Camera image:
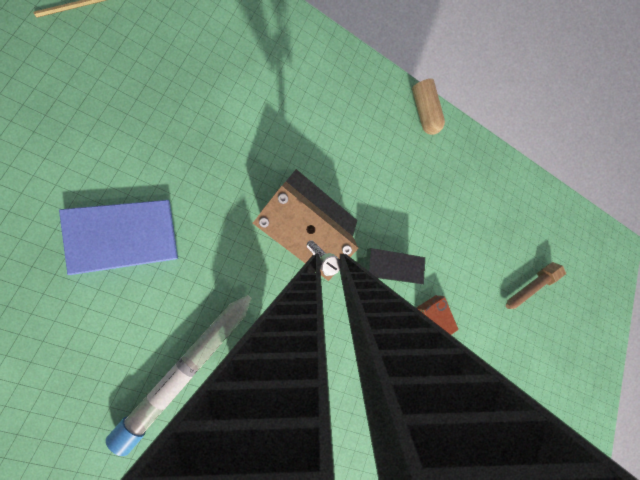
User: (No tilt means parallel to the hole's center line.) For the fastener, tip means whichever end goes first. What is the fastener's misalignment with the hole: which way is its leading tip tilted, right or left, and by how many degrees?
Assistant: Left, 16 degrees

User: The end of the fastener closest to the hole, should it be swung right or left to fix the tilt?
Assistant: It should be swung right.

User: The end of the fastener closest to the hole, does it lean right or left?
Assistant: It leans left.

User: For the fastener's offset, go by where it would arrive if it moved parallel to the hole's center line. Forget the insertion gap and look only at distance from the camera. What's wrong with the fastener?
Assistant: Too far from the camera.
